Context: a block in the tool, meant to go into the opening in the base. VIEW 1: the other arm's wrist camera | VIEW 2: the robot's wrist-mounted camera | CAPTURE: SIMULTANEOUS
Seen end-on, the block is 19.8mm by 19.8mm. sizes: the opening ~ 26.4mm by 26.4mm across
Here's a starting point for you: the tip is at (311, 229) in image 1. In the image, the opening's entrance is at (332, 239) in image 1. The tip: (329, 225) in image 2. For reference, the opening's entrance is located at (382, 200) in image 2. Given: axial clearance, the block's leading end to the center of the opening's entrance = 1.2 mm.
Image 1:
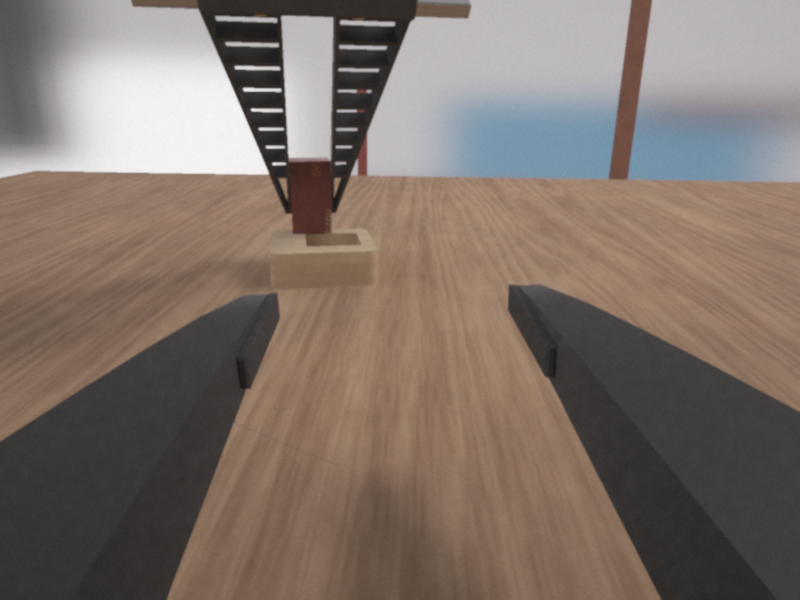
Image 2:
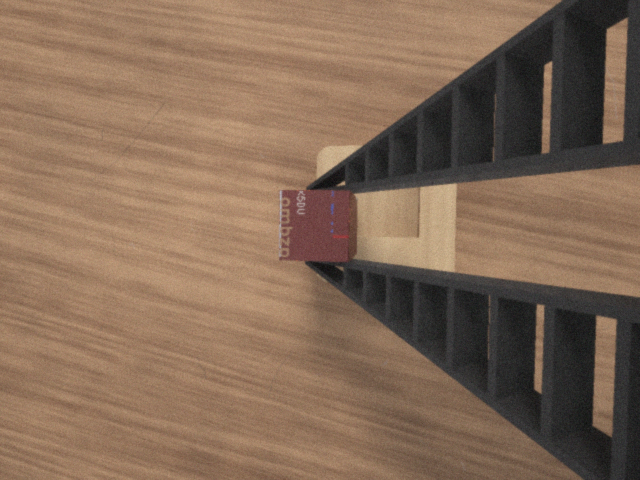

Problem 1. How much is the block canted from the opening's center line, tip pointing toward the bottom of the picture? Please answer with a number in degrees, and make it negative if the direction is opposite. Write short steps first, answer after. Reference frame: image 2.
Tip at (329, 225)
30 mm back along its center line: (317, 225)
If it were straight, that would be at (317, 225)
The difference has a component of 0.1 px toward the bottom of the picture
At about 3.41 px/mm, that's 0.1 / 3.41 = 0.0 mm
Its rear end leans asin(0.0 / 30) = 0° that way
=> 0
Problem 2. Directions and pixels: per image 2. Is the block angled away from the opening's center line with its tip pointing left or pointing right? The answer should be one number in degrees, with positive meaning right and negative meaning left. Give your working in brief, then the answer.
Tip at (329, 225)
30 mm back along its center line: (317, 225)
If it were straight, that would be at (317, 225)
The difference has a component of 0.3 px left
At about 3.37 px/mm, that's 0.3 / 3.37 = 0.1 mm
Its rear end leans asin(0.1 / 30) = 0° that way
=> 0
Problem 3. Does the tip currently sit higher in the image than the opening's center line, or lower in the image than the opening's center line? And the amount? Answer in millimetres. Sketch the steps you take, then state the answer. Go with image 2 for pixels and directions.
Tip at (329, 225), opening at (382, 200)
Gap along the axis ≈ 1.2 mm
Pushed straight in, it lands at (330, 225)
Its miss has a component of 25.4 px toward the bottom of the picture
Scale that way ≈ 2.76 px/mm
Offset = 25.4 / 2.76 = 9.2 mm
=> lower, 9.2 mm
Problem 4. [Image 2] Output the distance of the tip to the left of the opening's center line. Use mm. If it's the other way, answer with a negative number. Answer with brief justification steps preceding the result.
Tip at (329, 225), opening at (382, 200)
Gap along the axis ≈ 1.2 mm
Pushed straight in, it lands at (330, 225)
Its miss has a component of 51.9 px left
Scale that way ≈ 2.77 px/mm
Offset = 51.9 / 2.77 = 18.7 mm
=> 18.7
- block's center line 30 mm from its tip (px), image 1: (309, 171)
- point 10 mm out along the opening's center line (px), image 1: (332, 219)
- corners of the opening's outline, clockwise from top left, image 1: (305, 234), (356, 232), (361, 244), (306, 246)
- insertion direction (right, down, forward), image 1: [-0.01, 0.94, 0.33]
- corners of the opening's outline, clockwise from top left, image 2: (346, 163), (420, 163), (419, 237), (344, 236)
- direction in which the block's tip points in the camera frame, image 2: [0.15, -0.03, 0.99]
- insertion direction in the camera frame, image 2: [0.15, -0.03, 0.99]
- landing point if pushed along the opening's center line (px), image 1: (311, 231)
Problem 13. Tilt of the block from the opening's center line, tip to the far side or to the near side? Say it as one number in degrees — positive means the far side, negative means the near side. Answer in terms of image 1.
0
